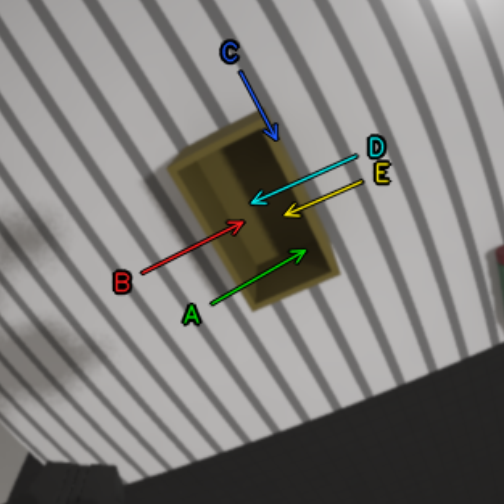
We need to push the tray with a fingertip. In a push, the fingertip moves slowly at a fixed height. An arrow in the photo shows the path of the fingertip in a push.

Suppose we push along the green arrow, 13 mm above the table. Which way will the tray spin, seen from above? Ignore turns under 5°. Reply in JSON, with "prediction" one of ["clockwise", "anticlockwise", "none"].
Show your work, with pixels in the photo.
The push goes from (212, 303) to (304, 250).
In the photo, it goes mostly right.
The center of mass is at (258, 203). Projected to the push's height, it's at (258, 198).
The push's line passes below the center of mass.
Pushing right, below the center of mass, turns it counterclockwise.
Answer: {"prediction": "anticlockwise"}
